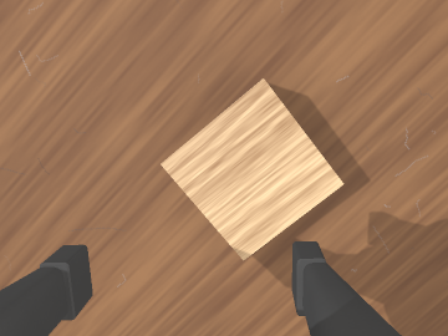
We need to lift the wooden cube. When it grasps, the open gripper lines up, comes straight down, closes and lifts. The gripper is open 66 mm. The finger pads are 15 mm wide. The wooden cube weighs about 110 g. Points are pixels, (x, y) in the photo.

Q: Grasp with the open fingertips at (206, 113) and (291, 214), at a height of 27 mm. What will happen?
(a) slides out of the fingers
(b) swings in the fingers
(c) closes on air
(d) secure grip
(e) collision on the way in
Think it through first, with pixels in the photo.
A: Way in: clear.
The fingers overlap it by 30 mm from their tips.
Width at the pads: 57 mm
Once gripped, the pads press on it head-on.
Weight: about 110 g
Center of mass: (252, 164), 2 mm horizontally from the middle of where it's gripped
The pads can hold that.
Answer: d
